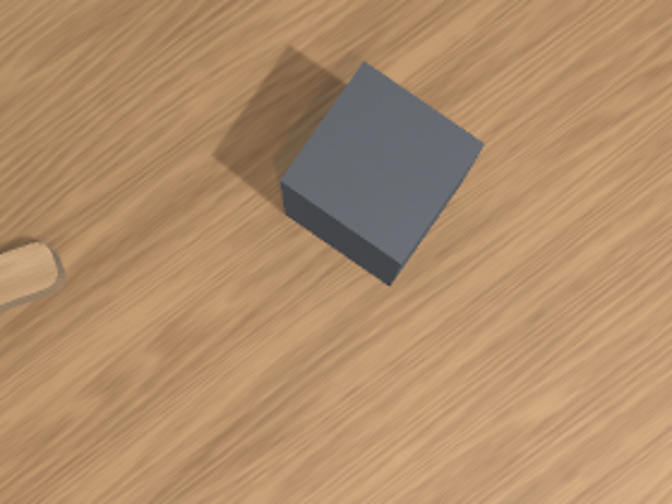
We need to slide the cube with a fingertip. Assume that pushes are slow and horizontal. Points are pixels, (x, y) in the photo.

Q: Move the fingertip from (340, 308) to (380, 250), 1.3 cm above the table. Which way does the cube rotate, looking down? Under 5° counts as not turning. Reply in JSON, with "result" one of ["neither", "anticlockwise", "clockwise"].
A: {"result": "anticlockwise"}
